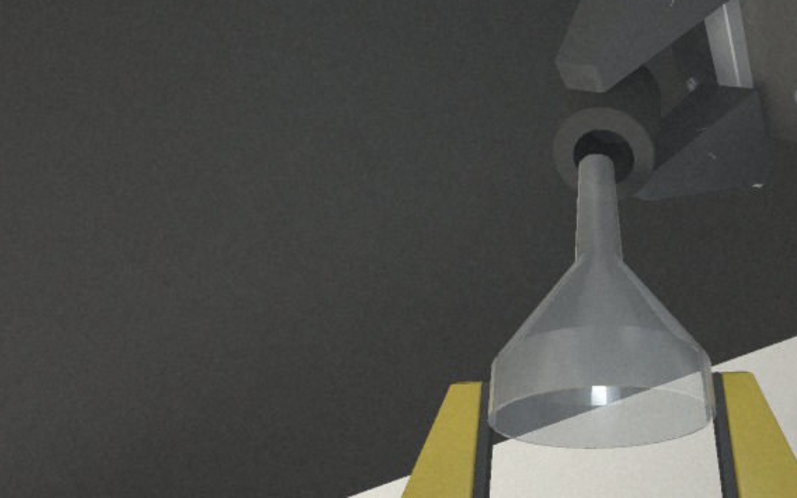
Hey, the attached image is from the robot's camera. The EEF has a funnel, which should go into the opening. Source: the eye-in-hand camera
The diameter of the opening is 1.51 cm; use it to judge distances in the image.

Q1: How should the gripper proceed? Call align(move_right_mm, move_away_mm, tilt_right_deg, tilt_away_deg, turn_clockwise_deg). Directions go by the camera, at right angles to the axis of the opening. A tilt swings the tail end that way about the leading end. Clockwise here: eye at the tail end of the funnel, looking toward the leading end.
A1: align(1.2, -1.5, -11, -11, 0)
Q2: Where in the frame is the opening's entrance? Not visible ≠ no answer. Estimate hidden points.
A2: (603, 158)
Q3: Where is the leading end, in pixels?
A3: (596, 167)
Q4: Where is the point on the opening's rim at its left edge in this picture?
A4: (573, 150)
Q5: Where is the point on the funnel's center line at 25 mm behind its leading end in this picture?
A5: (598, 252)
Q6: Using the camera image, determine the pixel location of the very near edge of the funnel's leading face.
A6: (600, 154)
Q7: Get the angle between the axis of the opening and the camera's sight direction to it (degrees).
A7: 32°
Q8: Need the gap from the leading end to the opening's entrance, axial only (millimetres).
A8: 2 mm
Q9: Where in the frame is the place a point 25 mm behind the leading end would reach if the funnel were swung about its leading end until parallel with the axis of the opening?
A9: (580, 232)
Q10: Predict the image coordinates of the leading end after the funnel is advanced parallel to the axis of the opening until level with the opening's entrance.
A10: (597, 162)
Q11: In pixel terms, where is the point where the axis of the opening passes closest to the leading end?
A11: (602, 163)
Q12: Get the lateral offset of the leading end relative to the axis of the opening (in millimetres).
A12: 2 mm
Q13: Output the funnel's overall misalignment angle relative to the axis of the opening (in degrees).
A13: 16°
